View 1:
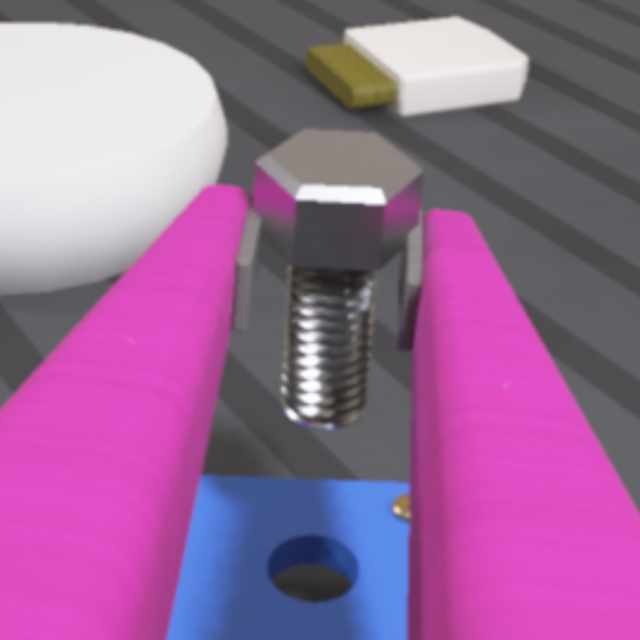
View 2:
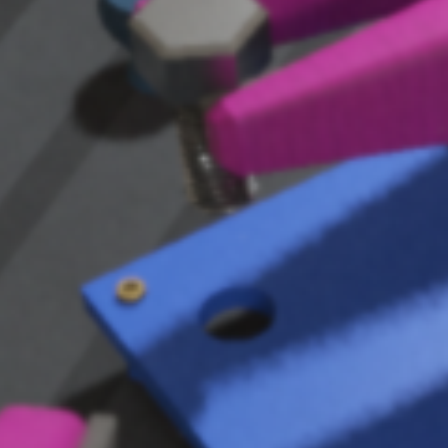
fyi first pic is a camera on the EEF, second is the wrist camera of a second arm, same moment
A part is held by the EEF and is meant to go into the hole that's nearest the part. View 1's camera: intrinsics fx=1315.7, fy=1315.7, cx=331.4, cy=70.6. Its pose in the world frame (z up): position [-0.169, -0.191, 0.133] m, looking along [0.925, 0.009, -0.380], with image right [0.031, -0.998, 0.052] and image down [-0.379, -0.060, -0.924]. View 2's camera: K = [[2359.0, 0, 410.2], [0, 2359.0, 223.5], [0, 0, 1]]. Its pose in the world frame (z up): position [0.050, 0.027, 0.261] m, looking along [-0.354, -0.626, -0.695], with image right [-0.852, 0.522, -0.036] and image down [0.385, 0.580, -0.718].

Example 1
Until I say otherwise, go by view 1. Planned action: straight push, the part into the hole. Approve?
Yes. It's lined up and straight, so slide it straight in.
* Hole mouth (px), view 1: (313, 567)
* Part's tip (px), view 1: (323, 405)
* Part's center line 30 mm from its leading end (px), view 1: (339, 172)
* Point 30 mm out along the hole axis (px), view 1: (325, 361)
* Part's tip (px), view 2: (221, 192)
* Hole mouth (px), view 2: (237, 313)
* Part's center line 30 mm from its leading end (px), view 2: (199, 21)
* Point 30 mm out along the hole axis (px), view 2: (218, 160)
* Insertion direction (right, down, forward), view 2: [0.04, 0.72, 0.70]
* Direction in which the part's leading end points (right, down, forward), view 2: [0.04, 0.72, 0.69]
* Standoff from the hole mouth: 24.0 mm
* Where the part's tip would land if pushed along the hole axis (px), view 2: (236, 313)
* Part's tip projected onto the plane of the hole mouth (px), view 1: (313, 567)
